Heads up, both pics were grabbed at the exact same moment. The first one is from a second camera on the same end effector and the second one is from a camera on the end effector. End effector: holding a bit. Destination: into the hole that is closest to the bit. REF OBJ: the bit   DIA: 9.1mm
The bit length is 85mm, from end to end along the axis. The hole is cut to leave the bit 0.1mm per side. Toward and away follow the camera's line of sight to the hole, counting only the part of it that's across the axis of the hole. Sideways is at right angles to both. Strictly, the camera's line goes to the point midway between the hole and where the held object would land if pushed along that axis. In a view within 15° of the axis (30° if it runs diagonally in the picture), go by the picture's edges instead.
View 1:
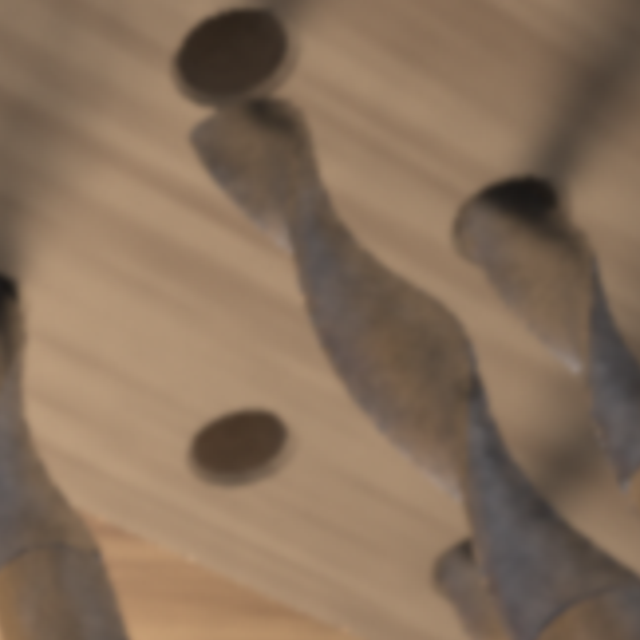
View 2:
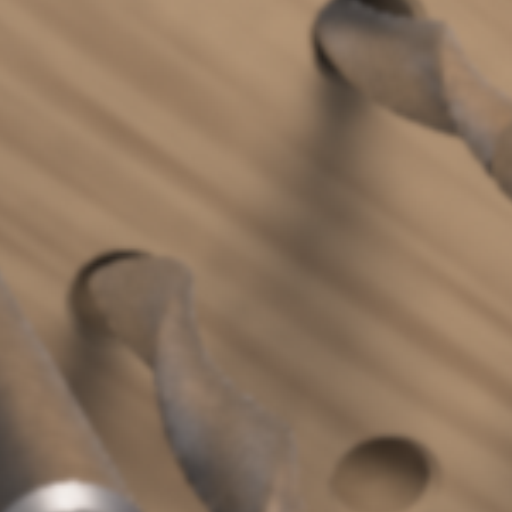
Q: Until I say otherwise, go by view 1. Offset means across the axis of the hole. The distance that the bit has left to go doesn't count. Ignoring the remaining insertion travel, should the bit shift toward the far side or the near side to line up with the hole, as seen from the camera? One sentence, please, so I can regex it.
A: It should shift toward the near side.
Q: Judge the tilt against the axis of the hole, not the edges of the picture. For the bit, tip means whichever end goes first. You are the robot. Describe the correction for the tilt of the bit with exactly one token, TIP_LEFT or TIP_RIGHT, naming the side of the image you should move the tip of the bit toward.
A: TIP_RIGHT
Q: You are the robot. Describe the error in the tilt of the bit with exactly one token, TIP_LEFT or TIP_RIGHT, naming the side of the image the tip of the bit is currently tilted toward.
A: TIP_LEFT
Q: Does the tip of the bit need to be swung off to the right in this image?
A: Yes.
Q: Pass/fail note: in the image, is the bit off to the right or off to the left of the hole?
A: Off to the left
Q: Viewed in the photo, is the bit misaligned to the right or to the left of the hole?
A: Left
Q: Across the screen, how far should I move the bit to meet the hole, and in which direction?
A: 2 mm to the right
